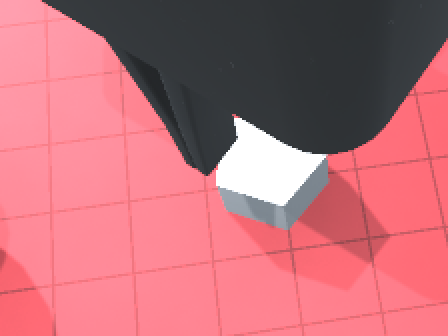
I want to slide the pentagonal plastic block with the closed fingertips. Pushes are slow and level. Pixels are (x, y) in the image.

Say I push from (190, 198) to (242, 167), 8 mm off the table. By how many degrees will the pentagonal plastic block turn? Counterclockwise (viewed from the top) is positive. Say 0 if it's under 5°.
-22
